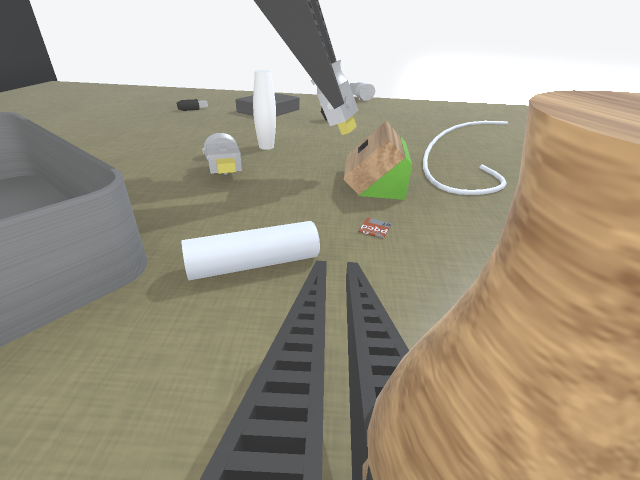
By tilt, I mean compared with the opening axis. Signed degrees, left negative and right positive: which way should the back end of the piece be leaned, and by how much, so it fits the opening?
-21°
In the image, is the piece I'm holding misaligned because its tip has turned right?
No
